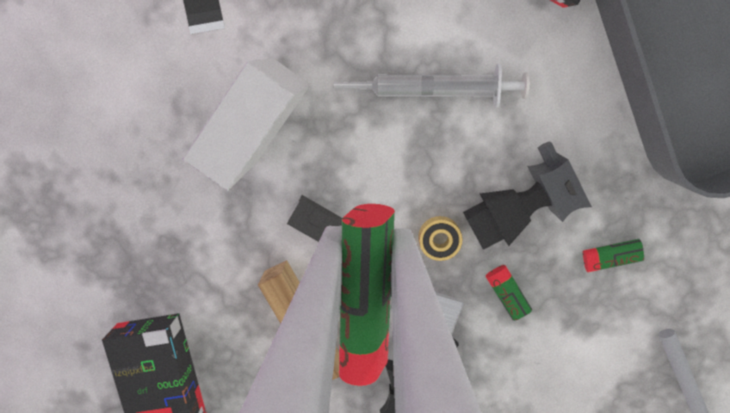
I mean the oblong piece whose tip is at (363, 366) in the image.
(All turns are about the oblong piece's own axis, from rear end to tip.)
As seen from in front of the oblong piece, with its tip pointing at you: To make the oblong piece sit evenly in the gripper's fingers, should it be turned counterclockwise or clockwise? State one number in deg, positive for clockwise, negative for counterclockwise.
18.0

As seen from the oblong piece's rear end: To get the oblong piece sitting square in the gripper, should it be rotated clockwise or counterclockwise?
counterclockwise

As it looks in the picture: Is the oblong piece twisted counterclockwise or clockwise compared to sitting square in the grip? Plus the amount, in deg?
18.0° clockwise
